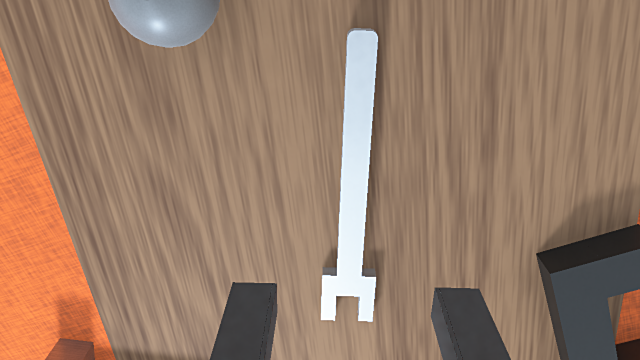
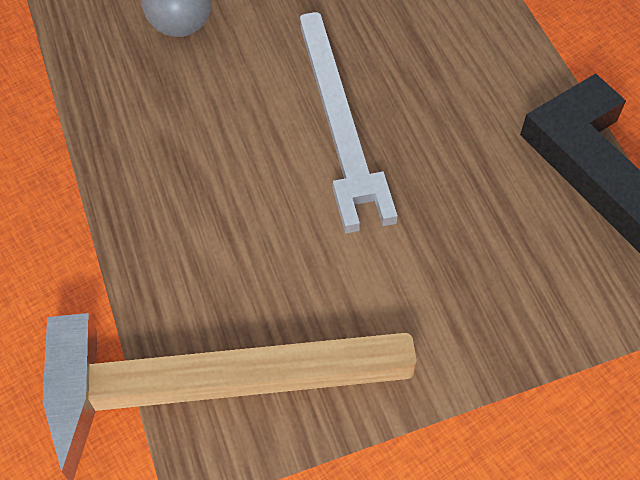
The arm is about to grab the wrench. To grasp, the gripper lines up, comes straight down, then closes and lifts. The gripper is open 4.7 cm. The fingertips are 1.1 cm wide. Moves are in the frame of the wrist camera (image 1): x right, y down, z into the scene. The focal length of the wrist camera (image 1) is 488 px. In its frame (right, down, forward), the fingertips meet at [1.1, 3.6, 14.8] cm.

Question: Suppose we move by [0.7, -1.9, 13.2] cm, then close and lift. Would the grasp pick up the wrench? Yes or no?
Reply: No

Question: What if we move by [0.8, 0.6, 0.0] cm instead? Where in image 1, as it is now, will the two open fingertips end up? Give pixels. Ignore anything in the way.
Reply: [305, 318] and [460, 322]

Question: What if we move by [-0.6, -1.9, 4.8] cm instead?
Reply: [272, 221] and [389, 224]
